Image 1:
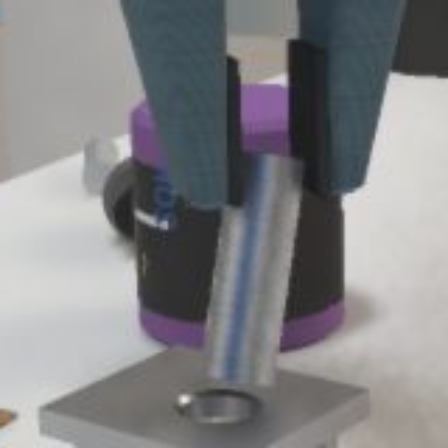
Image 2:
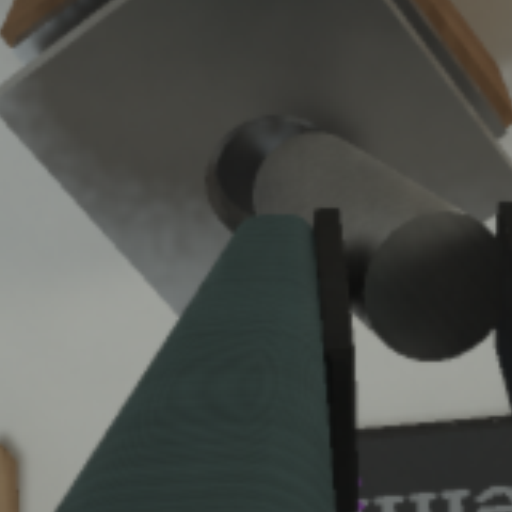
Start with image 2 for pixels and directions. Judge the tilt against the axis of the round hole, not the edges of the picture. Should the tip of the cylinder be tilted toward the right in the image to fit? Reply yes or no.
yes
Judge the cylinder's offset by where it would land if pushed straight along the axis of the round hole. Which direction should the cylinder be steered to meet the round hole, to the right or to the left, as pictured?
It should be steered to the left.
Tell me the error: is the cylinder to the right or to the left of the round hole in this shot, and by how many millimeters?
To the right, 3.2 millimeters
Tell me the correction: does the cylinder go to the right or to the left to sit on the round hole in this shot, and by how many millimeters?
To the left, 3.2 millimeters
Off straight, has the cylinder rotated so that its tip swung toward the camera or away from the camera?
Away from the camera
